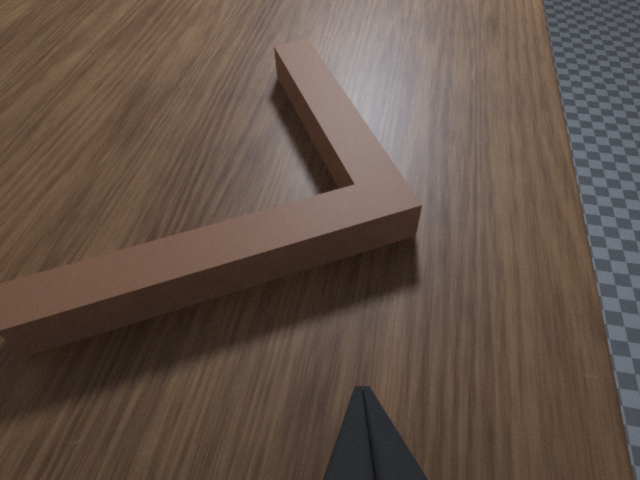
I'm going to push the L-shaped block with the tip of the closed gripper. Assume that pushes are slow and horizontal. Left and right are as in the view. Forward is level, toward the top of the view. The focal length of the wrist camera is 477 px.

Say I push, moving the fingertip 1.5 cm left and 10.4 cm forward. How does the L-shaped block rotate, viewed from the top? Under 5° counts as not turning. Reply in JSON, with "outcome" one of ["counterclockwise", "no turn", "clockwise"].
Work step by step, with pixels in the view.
The push goes from [361, 390] to [317, 179].
In the view, it goes mostly up.
The center of mass is at [276, 187].
The push's line passes right of the center of mass.
Pushing up, right of the center of mass, turns it counterclockwise.
Answer: {"outcome": "counterclockwise"}
